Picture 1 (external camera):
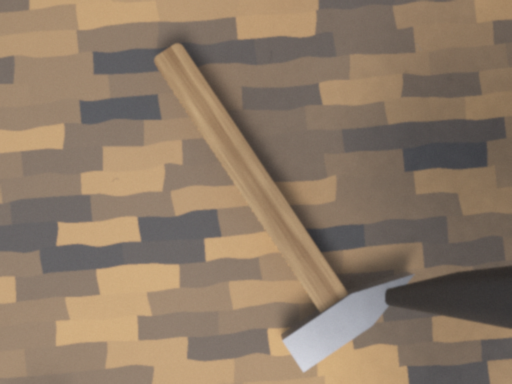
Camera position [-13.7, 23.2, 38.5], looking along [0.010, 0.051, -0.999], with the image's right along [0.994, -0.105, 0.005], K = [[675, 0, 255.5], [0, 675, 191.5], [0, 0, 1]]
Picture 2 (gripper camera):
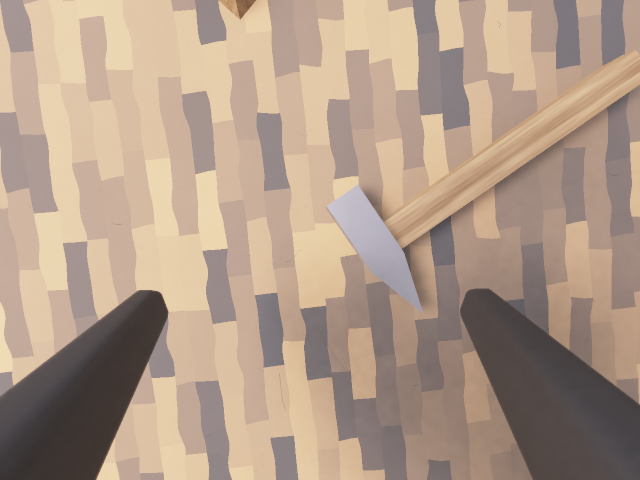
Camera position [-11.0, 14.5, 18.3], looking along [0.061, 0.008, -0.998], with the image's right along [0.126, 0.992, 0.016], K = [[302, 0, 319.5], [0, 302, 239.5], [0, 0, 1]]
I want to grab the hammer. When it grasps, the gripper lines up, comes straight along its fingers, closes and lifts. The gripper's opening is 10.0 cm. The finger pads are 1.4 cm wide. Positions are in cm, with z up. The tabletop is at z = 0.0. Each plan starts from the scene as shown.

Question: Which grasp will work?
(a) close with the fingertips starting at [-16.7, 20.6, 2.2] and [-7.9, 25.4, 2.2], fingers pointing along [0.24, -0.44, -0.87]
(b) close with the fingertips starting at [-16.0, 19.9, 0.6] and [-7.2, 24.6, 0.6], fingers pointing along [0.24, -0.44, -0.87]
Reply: (b)

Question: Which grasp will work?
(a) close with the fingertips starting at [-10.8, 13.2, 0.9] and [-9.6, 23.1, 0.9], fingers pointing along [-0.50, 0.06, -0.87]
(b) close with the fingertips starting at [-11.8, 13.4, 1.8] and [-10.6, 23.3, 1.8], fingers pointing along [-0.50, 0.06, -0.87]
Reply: (a)

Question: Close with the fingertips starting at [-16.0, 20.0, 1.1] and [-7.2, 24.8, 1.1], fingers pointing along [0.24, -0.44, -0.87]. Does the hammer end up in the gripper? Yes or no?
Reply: Yes

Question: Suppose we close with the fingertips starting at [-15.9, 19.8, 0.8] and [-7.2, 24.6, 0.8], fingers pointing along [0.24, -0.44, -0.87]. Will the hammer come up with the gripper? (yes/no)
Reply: yes
